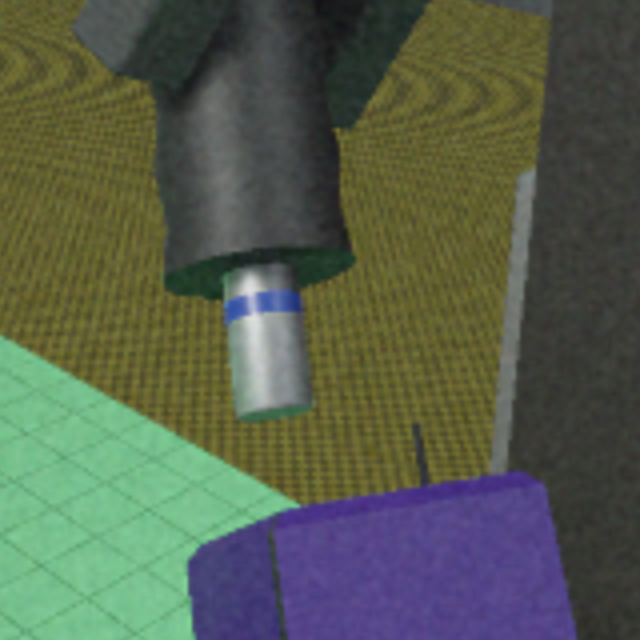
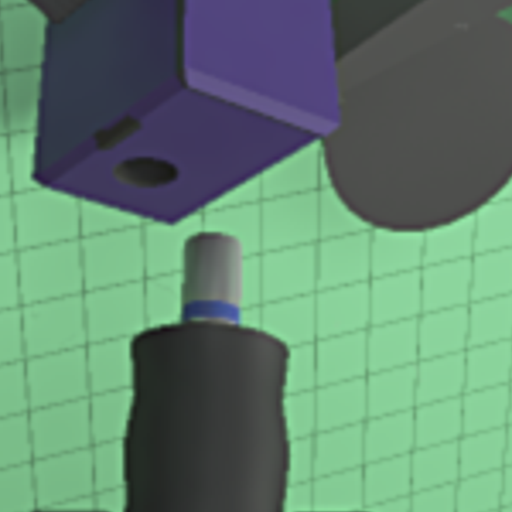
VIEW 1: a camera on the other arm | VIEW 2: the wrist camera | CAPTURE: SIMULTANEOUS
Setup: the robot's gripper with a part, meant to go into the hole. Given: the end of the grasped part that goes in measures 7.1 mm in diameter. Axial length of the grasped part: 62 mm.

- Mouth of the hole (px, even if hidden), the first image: (351, 512)
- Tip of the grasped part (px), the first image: (275, 413)
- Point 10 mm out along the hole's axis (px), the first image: (334, 400)
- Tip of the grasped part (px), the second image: (213, 243)
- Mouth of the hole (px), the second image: (145, 172)
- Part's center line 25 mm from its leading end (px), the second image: (205, 464)
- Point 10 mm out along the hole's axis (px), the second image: (143, 249)
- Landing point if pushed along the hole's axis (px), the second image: (212, 175)
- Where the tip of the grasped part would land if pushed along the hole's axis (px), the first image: (289, 520)

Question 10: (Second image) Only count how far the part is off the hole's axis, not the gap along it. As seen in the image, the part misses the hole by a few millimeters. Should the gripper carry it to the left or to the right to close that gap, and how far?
To the left, 8 mm

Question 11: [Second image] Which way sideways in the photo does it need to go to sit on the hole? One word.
left

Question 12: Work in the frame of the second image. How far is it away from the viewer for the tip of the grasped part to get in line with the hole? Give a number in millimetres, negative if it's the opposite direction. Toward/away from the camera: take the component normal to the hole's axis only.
-1

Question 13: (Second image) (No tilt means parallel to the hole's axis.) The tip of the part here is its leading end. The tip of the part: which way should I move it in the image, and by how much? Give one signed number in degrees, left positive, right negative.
2°

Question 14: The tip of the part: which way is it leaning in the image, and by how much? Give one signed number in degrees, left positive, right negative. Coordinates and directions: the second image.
-2°

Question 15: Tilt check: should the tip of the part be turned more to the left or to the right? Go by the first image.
right

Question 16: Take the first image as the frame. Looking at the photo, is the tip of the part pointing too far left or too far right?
It's pointing too far left.
